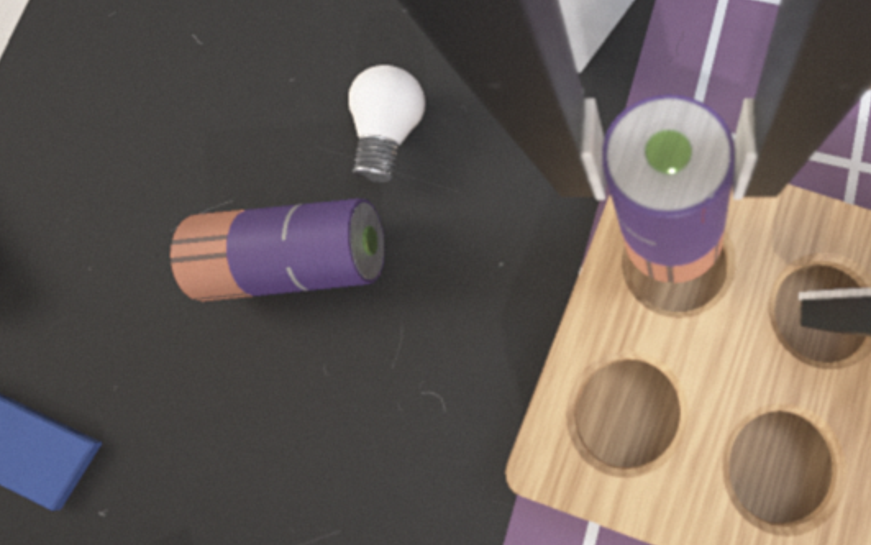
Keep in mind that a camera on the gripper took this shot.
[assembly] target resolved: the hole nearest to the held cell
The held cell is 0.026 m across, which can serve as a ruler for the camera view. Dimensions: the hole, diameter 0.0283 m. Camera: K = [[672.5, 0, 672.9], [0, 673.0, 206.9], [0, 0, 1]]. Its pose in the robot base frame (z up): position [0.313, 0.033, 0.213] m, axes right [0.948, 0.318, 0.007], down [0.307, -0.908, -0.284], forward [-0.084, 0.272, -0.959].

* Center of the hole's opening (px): (678, 260)
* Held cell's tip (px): (673, 234)
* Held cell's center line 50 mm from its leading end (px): (668, 152)
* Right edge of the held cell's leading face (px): (723, 234)
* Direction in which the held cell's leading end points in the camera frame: [0.02, 0.35, 0.94]
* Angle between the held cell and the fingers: 4 deg
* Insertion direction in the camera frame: [-0.01, 0.28, 0.96]
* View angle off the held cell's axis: 18 deg
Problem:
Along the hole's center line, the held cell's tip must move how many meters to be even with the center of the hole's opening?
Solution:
Unclear when looking along the axis: roughly 0.0000 to 0.0200 m. A side view would settle it.
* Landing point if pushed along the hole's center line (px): (673, 247)
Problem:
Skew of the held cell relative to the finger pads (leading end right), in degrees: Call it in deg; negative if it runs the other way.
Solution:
2
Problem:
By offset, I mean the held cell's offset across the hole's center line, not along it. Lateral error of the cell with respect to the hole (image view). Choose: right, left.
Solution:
Left
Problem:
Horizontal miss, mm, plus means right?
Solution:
-1.5 mm
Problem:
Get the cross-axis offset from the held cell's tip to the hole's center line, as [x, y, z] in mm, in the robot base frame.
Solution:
[2.7, -3.2, 0.0]
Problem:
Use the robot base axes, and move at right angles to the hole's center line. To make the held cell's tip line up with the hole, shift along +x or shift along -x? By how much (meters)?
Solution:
+x, 0.0027 m
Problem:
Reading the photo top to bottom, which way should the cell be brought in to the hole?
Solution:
Toward the bottom
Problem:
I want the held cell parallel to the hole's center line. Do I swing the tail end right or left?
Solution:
Right
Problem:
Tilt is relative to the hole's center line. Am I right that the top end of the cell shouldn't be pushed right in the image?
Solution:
No
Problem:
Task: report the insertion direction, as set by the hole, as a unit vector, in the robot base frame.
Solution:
[0.00, 0.00, -1.00]
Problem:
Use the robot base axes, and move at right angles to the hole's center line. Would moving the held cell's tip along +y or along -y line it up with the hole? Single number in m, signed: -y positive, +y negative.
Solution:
0.0032
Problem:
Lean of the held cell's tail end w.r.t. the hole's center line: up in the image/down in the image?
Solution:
Up
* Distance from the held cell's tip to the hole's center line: 0.0042 m
